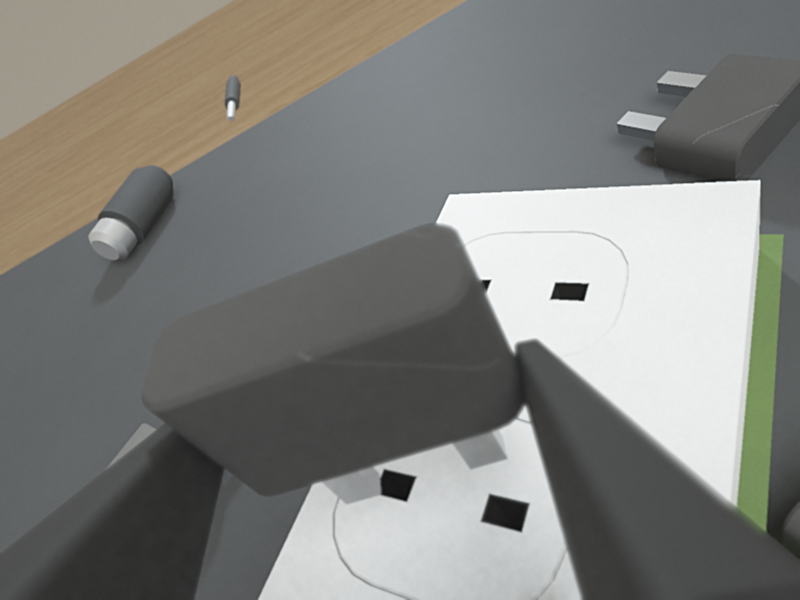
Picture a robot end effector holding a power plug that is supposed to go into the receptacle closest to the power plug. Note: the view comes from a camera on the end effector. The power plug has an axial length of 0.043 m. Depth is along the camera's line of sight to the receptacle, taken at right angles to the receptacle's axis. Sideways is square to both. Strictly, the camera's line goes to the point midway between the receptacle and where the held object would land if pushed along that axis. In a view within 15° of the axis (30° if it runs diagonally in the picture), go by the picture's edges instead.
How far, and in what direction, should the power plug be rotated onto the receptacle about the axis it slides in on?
29 degrees clockwise
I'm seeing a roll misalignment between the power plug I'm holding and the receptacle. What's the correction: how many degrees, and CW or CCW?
29° CW
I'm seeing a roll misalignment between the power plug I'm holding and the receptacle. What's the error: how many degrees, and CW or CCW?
29° CCW
